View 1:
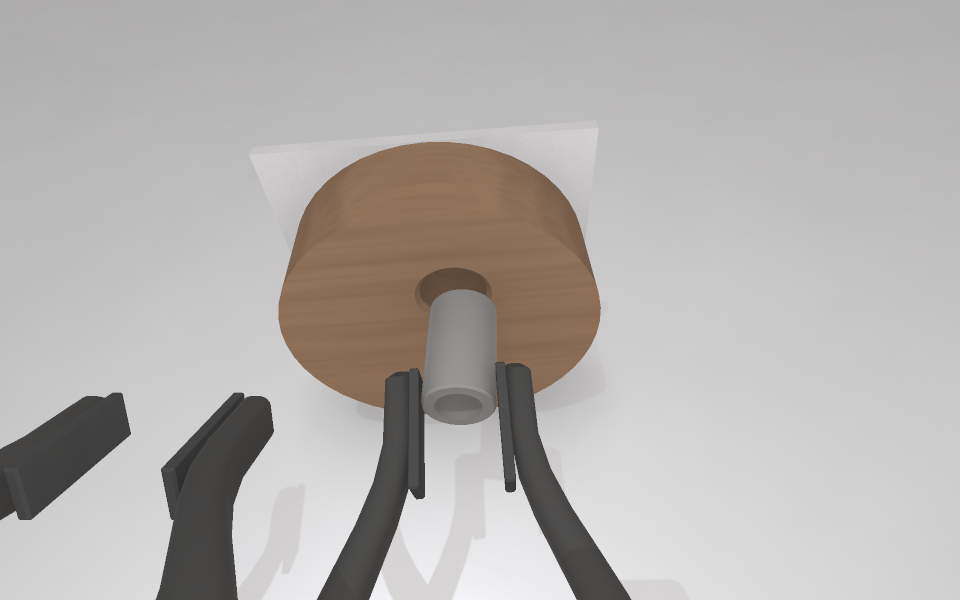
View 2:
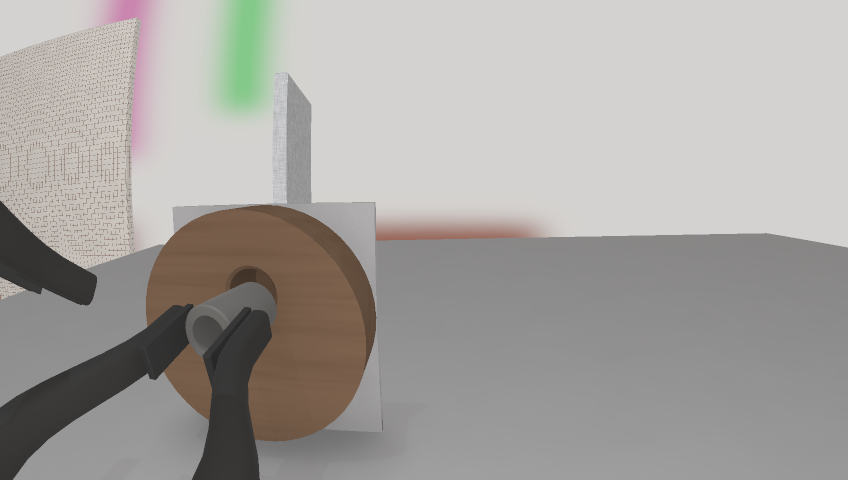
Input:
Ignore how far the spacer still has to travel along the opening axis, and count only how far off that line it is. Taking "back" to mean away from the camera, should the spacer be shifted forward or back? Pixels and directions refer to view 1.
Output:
forward

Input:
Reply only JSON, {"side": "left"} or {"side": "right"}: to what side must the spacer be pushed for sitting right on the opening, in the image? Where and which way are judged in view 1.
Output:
{"side": "left"}

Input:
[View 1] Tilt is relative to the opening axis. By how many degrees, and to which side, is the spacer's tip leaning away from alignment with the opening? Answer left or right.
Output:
4 degrees, right

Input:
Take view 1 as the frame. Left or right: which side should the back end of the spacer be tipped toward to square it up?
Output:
Right
